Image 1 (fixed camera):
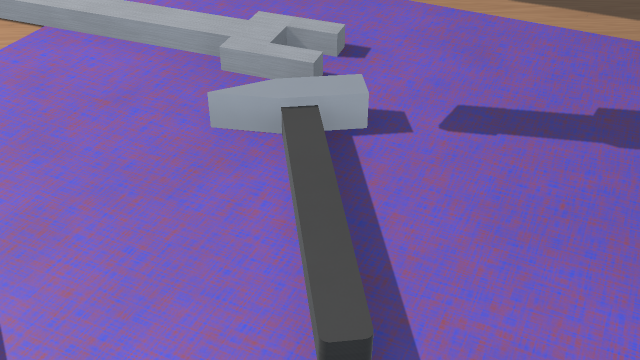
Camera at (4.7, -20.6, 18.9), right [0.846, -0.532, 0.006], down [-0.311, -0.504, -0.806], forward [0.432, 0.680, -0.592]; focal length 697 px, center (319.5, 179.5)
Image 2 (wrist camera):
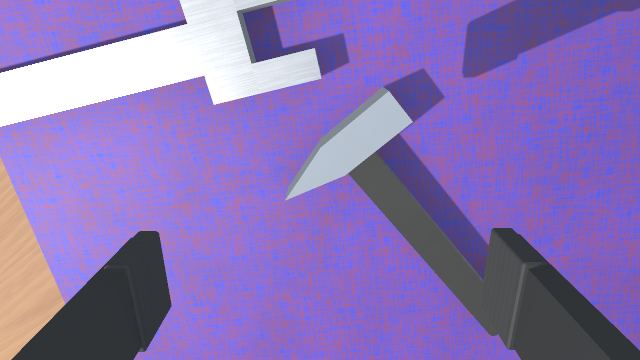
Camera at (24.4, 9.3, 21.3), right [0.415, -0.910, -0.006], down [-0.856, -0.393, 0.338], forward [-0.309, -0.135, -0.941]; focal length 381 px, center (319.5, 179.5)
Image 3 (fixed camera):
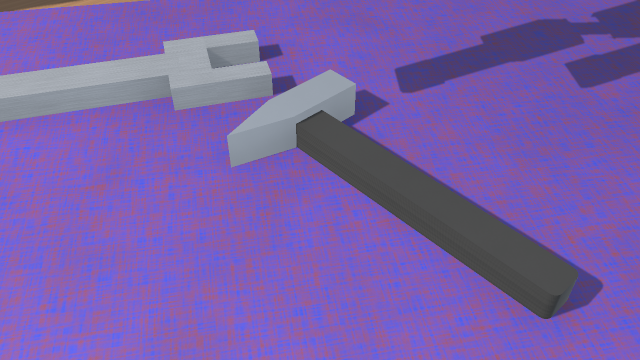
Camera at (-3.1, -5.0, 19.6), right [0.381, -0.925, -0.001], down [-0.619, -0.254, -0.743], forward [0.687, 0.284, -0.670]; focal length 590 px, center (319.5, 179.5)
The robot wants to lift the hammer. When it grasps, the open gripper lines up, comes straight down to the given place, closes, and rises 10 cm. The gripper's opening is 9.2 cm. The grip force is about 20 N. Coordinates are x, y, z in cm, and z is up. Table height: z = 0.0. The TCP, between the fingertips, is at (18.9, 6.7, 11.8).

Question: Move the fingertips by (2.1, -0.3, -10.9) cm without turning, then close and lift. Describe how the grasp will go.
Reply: It's held firmly, and lifts cleanly.

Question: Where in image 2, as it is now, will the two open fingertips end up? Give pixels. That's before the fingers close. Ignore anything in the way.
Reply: (259, 128) and (429, 126)

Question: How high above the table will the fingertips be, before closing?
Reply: 1.0 cm

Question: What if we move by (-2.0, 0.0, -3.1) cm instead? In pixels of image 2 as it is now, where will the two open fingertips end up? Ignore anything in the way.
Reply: (182, 264) and (422, 263)

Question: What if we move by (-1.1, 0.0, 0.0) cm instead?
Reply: (156, 297) and (465, 295)

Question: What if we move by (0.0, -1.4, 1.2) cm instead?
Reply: (197, 315) and (548, 312)

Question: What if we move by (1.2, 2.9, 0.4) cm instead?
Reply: (66, 203) and (421, 199)

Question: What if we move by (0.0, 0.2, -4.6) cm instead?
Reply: (205, 204) and (434, 201)

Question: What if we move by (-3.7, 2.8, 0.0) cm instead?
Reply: (45, 330) and (341, 328)

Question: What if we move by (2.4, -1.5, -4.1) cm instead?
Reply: (264, 174) and (510, 171)
